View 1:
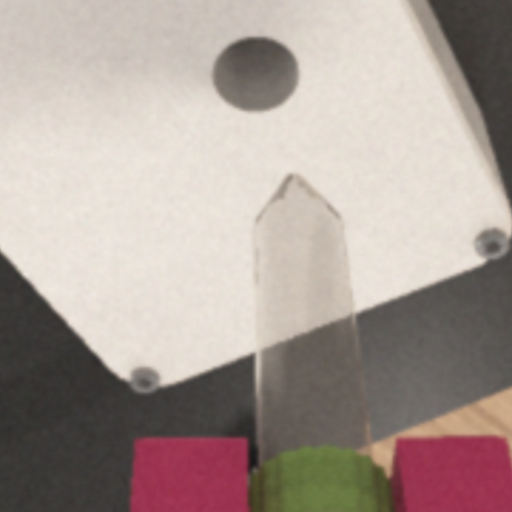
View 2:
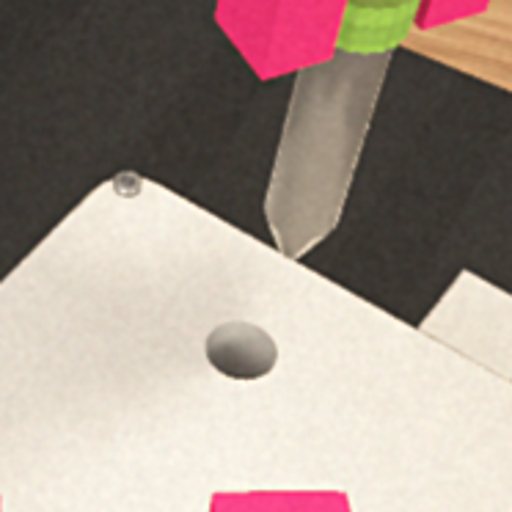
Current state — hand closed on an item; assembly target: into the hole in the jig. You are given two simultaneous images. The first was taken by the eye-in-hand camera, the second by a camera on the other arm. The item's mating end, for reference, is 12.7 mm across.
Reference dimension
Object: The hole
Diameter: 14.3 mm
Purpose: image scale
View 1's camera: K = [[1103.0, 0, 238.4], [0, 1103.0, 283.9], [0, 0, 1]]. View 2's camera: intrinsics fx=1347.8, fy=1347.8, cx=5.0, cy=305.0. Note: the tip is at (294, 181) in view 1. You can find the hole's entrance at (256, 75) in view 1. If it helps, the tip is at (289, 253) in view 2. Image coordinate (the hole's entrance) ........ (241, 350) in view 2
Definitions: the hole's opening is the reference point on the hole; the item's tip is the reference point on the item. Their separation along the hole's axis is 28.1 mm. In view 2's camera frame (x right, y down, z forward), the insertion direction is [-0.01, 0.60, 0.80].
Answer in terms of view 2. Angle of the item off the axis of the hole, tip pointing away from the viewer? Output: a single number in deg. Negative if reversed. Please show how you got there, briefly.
If it were straight, the item would be seen about 41° from end-on
It's seen about 41° from end-on
Its back end leans 41 - 41 = 0°
Answer: 0
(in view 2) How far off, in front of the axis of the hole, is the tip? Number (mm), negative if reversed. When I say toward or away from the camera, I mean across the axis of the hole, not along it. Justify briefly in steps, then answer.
View 2: tip at (289, 253), hole at (241, 350)
View 1: tip at (294, 181), hole at (256, 75)
Let g be the gap along the axis, d the offset away from view 2's camera, and s the offset to the right in view 2
s ≈ 3.9 mm
In view 2 it looks 19.2 mm out along the axis: 0.6 g + 0.8 d - 0.01 s = 19.2
In view 1 it looks 15.3 mm out along the axis: 0.53 g - 0.61 d + 0.59 s = 15.3
Solving: g = 28.0 mm, d = 3.0 mm
Answer: -3.0
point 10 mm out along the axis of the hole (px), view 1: (257, 109)
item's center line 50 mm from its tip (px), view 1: (315, 455)
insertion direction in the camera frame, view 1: [-0.01, -0.68, 0.74]
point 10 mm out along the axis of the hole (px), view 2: (249, 319)
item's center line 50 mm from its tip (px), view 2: (349, 42)
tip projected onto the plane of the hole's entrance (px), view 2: (263, 343)
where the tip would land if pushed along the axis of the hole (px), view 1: (286, 76)
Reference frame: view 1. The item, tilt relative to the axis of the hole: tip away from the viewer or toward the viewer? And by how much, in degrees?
0 degrees
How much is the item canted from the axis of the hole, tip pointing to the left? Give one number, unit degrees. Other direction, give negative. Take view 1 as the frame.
0
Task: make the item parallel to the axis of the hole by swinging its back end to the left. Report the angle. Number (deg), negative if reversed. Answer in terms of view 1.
0
